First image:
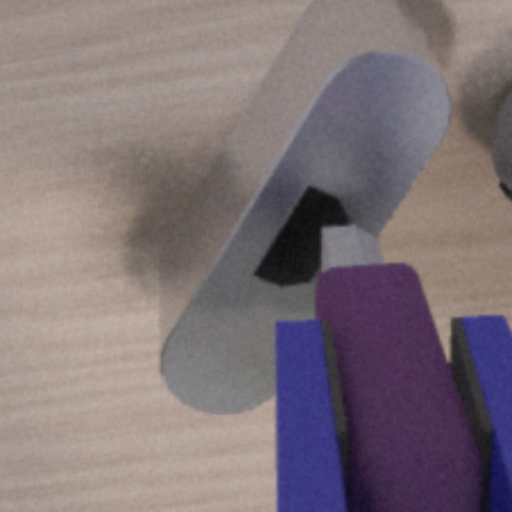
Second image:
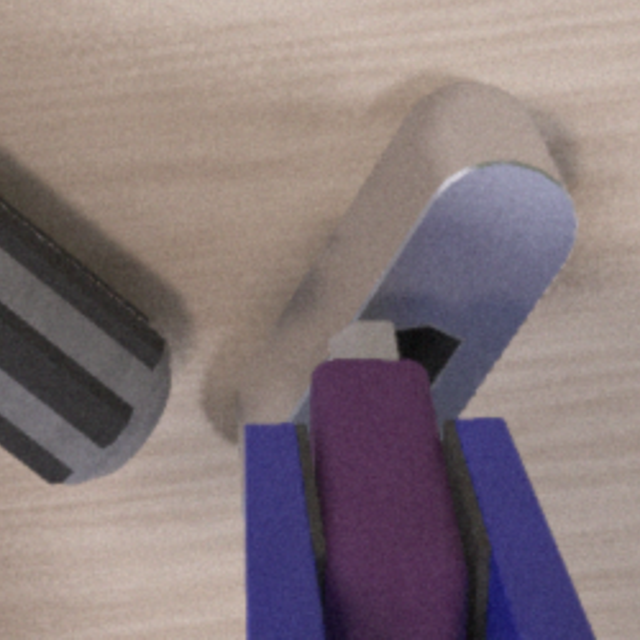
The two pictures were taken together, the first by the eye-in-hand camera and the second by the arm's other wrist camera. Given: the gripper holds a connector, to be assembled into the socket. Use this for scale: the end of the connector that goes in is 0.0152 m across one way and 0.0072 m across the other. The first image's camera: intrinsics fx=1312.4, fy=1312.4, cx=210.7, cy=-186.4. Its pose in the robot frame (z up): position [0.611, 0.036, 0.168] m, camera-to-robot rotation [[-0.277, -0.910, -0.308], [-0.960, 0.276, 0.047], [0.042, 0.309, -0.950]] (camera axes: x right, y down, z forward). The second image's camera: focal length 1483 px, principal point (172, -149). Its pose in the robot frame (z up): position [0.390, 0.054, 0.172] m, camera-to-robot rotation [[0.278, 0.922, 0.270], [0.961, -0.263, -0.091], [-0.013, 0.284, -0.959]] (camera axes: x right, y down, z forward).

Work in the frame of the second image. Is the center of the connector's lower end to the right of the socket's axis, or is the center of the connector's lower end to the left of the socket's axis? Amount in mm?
Left, 5 mm
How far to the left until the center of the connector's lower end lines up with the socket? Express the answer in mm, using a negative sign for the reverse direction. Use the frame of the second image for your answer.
-5
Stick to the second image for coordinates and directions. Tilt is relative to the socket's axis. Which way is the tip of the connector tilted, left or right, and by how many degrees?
Right, 2 degrees
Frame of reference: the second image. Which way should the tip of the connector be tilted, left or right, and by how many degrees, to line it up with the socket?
Left, 2 degrees
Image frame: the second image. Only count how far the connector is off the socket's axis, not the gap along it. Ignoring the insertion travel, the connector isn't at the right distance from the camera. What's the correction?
Move it farther from the camera.
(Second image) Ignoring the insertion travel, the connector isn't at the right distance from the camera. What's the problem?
It's too close to the camera.
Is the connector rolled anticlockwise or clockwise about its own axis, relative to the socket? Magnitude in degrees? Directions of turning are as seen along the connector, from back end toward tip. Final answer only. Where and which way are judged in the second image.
Anticlockwise, 29°
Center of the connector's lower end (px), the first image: (348, 273)
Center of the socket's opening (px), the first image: (305, 240)
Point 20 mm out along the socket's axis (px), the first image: (323, 345)
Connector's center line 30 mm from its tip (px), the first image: (396, 453)
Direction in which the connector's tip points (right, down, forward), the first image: [-0.07, -0.32, 0.94]
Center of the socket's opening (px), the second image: (400, 377)
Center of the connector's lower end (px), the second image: (359, 377)
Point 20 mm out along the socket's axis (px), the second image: (426, 495)
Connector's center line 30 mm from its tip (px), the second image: (383, 567)
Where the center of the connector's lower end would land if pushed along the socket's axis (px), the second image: (356, 358)
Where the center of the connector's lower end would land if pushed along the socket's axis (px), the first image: (344, 256)
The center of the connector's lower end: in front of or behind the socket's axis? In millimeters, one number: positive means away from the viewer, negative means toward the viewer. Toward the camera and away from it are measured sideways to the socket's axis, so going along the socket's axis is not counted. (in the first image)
4
